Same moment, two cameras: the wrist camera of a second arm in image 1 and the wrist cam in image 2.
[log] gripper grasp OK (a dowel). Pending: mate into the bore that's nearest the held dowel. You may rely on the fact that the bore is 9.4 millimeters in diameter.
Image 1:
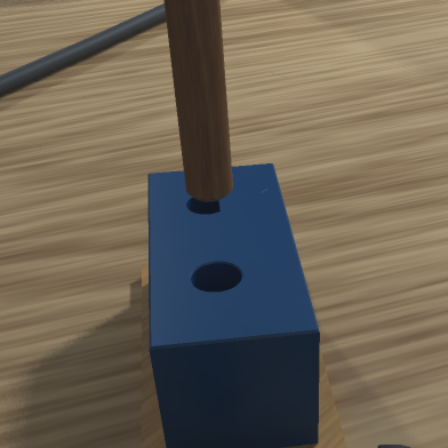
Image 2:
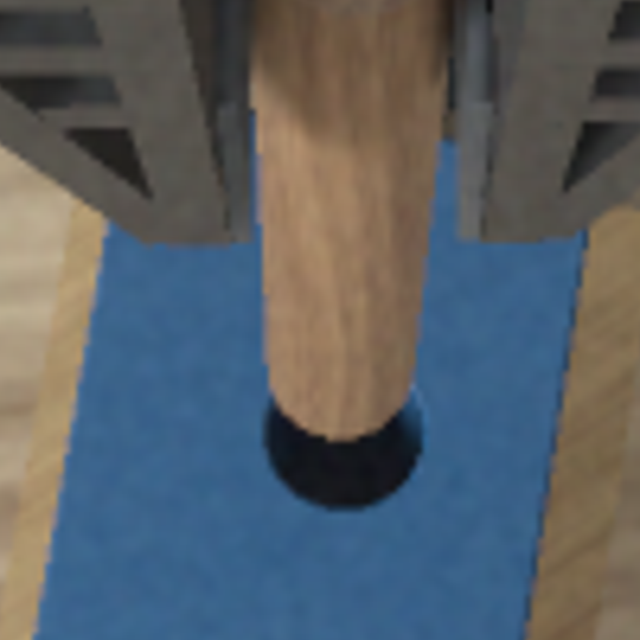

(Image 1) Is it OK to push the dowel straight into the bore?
Yes. It's lined up and straight, so slide it straight in.
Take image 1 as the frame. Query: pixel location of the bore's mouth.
(216, 276)
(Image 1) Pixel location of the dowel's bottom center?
(210, 193)
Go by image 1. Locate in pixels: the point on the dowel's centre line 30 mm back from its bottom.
(192, 8)
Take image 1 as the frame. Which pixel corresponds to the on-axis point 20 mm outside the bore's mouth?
(207, 177)
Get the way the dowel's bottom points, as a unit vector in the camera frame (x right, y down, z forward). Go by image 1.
[0.02, 0.75, 0.66]
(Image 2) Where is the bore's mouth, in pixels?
(345, 430)
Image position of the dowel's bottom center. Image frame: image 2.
(340, 370)
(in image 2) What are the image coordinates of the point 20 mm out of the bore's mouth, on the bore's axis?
(347, 352)
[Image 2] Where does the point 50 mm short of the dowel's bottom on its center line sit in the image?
(349, 98)
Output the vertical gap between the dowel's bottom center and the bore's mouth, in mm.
16.9 mm
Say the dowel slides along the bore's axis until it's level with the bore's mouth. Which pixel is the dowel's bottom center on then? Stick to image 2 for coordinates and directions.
(339, 435)
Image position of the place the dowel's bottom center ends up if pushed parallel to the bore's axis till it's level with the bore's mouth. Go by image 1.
(217, 275)
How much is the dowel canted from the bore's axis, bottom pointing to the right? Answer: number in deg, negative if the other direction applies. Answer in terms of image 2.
0
